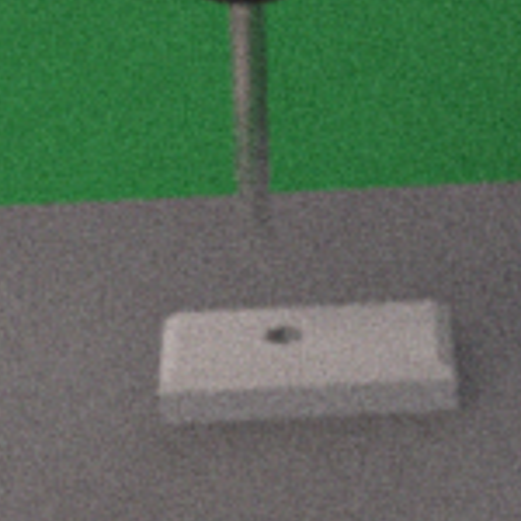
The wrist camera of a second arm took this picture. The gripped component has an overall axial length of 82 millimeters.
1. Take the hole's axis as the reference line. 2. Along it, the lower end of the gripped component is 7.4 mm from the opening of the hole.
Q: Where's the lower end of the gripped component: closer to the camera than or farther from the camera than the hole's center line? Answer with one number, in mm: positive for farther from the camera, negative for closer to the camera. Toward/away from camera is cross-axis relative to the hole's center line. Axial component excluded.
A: 4.6
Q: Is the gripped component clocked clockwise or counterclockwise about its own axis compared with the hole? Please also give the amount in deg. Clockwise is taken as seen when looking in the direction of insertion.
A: Unclear from this view: probably between 7.0° clockwise and 40.0° counterclockwise. I'd look again from closer, or from another side.
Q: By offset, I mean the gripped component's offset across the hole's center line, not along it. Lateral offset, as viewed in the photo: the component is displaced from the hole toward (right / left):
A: Left
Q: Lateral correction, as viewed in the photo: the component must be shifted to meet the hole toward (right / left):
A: Right
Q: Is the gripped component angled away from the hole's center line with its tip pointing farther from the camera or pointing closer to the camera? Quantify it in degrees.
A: closer, 1.1°
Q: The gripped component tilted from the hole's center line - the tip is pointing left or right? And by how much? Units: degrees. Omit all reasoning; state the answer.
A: left, 1.9°
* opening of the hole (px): [283, 335]
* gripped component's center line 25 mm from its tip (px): [248, 50]
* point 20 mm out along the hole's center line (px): [273, 174]
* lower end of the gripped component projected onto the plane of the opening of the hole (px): [259, 317]
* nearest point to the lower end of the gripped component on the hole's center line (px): [280, 277]
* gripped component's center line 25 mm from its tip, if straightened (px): [240, 52]
